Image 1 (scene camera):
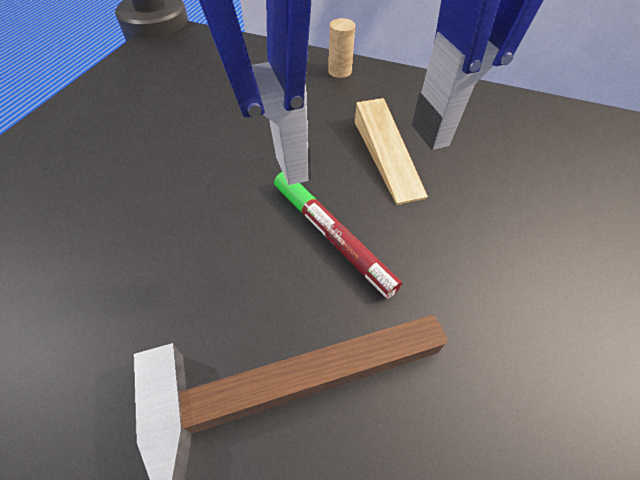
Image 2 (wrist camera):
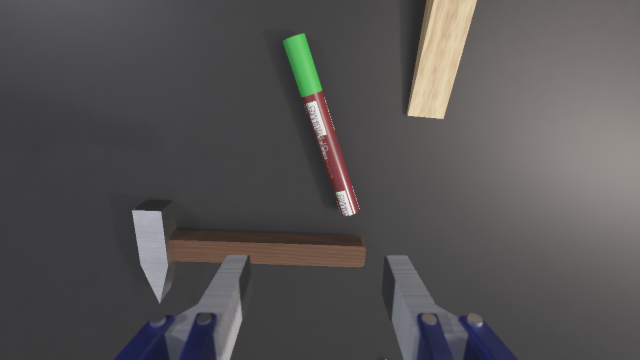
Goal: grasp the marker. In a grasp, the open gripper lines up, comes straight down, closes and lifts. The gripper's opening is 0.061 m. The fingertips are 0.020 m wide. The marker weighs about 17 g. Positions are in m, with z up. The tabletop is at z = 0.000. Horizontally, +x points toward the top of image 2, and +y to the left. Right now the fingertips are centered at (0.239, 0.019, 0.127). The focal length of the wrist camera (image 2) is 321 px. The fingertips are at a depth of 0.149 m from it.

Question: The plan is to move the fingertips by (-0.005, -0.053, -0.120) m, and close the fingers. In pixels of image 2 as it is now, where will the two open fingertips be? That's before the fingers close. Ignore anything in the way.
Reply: (344, 191) and (418, 191)

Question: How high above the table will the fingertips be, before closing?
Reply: 0.007 m

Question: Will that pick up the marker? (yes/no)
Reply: no
